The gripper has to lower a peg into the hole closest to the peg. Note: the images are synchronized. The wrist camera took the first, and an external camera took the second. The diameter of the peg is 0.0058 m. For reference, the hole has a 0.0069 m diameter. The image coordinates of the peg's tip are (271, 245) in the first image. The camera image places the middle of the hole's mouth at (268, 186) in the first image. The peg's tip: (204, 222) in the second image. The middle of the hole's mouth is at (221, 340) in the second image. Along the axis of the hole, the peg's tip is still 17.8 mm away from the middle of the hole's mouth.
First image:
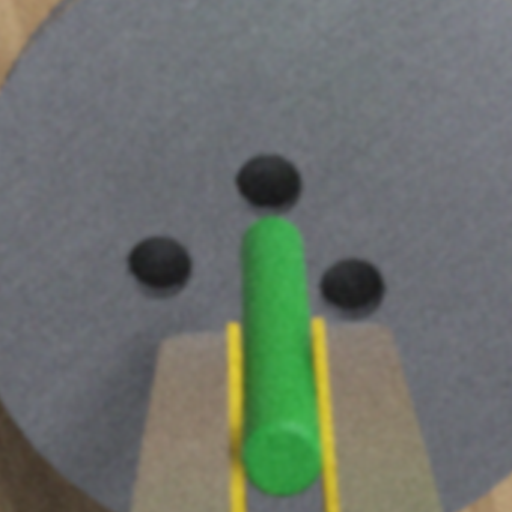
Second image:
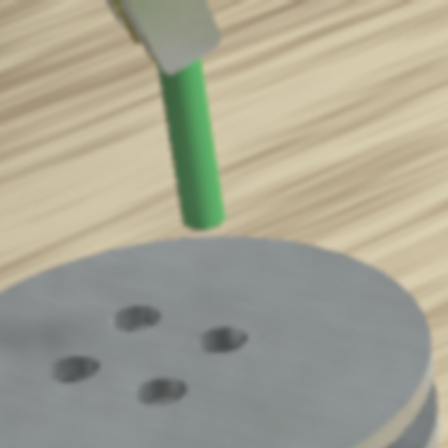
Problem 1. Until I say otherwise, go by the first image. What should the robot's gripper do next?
It's lined up and straight, so guide it straight in.
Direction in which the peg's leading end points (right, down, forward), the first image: [-0.04, -0.21, 0.98]
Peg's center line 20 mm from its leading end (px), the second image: (182, 82)
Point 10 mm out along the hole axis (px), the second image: (211, 274)
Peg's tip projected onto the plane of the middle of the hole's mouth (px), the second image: (222, 339)
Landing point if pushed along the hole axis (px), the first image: (268, 185)
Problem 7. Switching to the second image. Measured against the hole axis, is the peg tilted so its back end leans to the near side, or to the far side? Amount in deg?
0°
